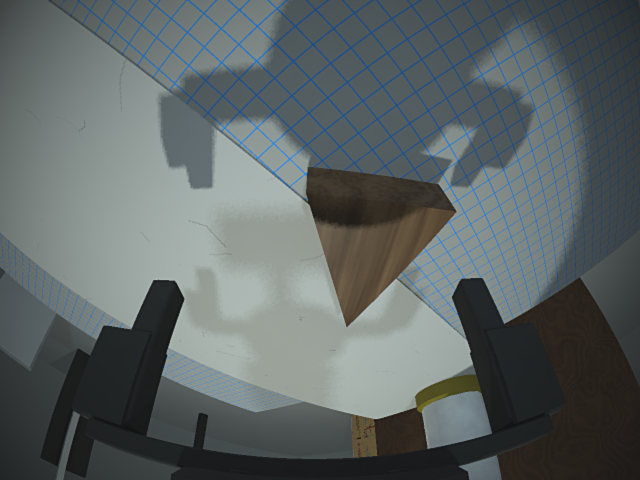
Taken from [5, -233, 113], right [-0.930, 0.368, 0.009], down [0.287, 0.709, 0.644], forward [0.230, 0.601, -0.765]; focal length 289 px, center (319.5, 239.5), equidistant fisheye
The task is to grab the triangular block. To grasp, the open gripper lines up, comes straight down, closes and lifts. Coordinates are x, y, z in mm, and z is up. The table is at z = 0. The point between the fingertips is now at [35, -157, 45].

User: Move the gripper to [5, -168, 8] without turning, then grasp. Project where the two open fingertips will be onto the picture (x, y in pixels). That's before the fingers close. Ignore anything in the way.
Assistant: [246, 190] and [482, 193]

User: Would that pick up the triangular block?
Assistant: Yes.

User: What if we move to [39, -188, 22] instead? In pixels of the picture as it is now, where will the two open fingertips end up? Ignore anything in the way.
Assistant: [149, 200] and [417, 195]
